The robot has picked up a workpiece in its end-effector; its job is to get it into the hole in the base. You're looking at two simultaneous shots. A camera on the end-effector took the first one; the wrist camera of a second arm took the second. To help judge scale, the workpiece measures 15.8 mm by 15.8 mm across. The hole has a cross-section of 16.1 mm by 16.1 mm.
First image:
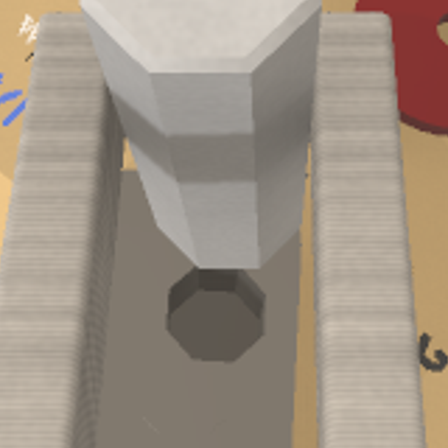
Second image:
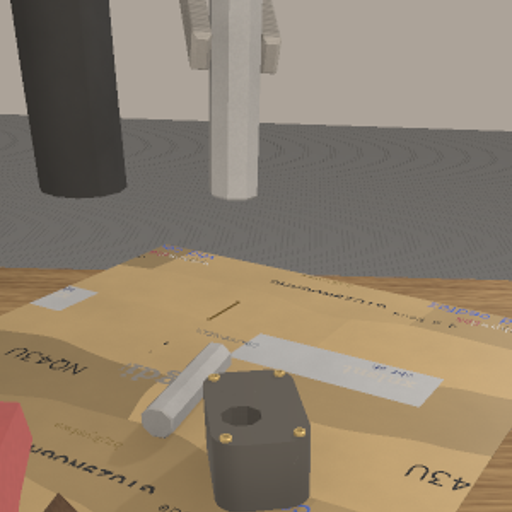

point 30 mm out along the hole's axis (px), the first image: (220,279)
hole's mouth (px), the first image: (216,312)
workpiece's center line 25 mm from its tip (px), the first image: (223,144)
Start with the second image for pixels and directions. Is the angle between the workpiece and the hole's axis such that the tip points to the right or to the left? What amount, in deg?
3 degrees left
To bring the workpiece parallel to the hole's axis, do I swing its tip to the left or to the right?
right
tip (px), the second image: (233,195)
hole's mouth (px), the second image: (241,415)
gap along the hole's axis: 88 mm
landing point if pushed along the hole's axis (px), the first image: (215,321)
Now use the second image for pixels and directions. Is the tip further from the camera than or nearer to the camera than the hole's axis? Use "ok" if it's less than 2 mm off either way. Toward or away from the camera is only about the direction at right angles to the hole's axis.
ok
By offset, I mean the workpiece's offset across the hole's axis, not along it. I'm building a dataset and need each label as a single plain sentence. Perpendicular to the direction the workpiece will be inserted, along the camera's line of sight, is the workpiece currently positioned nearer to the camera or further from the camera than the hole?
It is positioned further from the camera.
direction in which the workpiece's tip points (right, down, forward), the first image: [0.00, 0.28, 0.96]
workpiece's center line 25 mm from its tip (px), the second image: (234,119)
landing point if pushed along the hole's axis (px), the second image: (241,414)
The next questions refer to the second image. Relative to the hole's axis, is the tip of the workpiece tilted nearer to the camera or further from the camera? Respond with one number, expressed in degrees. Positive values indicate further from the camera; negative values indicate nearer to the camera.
-1
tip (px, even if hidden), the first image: (230,200)
